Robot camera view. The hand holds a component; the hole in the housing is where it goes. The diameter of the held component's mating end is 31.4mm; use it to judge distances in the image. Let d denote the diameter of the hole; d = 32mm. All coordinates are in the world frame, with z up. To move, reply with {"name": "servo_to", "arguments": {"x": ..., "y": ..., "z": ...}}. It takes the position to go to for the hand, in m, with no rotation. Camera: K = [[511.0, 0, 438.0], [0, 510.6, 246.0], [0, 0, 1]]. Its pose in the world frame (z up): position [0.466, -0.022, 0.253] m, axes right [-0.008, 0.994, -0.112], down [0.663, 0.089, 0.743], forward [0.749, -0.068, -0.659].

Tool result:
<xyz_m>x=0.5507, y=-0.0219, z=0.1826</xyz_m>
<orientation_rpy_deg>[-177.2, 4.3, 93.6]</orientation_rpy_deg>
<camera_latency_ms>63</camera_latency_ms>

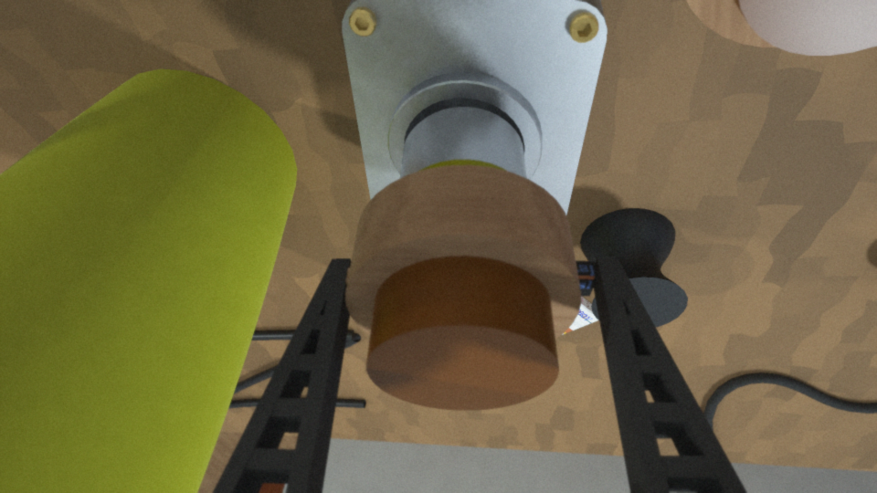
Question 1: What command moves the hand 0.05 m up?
{"name": "servo_to", "arguments": {"x": 0.5507, "y": -0.0219, "z": 0.2326}}
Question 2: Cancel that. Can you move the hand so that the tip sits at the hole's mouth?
{"name": "servo_to", "arguments": {"x": 0.5508, "y": -0.0219, "z": 0.1811}}
